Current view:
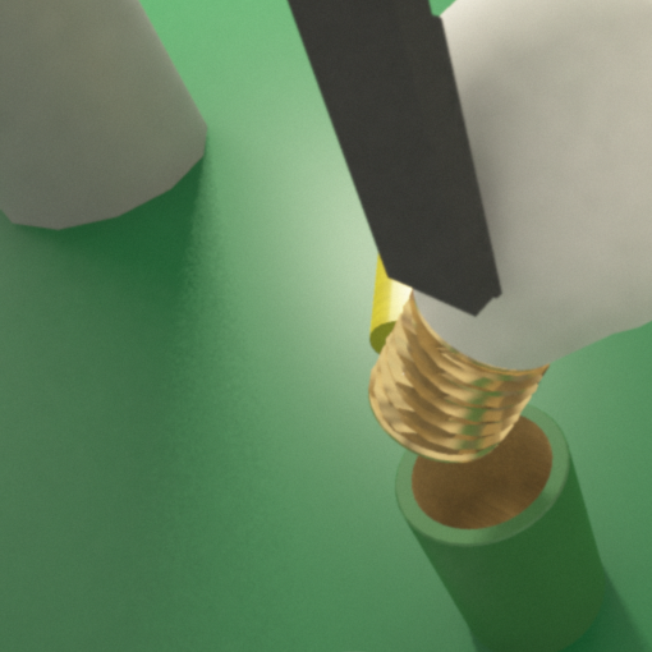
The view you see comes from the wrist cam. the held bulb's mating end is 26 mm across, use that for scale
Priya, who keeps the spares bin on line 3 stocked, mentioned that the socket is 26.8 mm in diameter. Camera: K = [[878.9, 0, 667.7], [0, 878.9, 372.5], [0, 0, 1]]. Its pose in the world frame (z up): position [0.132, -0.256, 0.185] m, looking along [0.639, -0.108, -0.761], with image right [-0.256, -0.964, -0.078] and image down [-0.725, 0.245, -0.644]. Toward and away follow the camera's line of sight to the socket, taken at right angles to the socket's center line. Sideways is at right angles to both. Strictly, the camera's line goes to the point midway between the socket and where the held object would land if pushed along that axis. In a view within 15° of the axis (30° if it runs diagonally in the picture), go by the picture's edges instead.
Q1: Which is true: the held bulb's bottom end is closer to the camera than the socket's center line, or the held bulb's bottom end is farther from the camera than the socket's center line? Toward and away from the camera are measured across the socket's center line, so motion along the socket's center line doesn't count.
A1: farther
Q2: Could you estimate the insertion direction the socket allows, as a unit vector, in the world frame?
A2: [0.00, 0.00, -1.00]
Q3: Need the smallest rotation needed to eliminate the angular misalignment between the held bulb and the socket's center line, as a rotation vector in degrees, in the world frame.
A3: [-35, 2, 0]
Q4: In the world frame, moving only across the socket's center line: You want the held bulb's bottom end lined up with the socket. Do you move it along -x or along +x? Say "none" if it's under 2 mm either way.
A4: -x
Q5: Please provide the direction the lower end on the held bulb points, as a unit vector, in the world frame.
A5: [0.04, 0.57, -0.82]
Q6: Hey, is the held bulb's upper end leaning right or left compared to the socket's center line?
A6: right
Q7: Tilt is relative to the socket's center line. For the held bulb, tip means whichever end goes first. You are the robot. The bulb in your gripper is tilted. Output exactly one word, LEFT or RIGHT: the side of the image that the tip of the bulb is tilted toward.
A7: LEFT
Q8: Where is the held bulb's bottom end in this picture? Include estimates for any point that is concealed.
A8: (437, 407)
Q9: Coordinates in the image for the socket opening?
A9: (482, 467)
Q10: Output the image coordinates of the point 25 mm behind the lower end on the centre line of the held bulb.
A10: (490, 312)
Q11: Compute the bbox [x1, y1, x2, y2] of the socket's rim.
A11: [411, 411, 552, 528]
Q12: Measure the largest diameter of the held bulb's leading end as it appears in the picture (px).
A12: 135
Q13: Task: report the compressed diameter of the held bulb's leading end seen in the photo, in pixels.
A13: 96
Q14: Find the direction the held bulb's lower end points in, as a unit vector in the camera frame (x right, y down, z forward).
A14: [-0.50, 0.64, 0.59]
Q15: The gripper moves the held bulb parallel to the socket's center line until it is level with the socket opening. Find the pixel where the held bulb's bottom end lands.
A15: (459, 455)
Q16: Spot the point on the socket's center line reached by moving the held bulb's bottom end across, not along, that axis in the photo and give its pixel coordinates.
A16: (462, 420)
